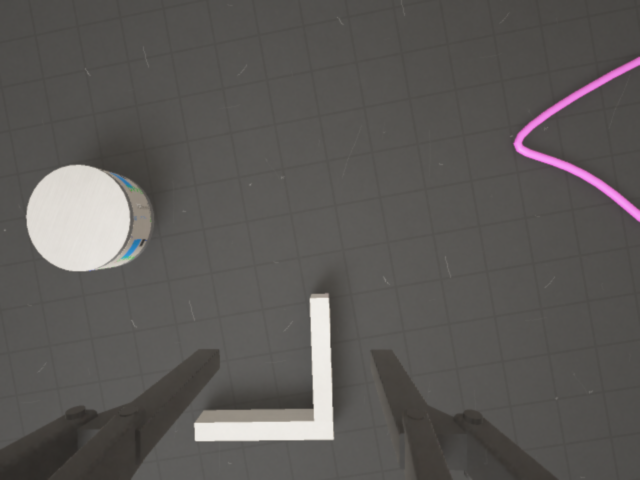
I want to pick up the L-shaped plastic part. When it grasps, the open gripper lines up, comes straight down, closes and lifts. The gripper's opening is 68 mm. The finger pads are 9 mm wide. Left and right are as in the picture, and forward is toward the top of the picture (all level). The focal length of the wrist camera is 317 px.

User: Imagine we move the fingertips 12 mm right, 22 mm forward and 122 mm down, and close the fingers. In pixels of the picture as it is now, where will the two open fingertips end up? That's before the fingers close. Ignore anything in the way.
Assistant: [285, 275] and [367, 275]

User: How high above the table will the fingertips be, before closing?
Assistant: 19 mm

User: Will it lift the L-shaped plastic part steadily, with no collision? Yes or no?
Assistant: No

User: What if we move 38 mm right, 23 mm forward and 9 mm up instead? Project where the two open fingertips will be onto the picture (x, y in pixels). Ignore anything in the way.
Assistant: [301, 314] and [465, 314]

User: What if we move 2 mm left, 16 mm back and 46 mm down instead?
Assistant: [242, 356] and [356, 356]
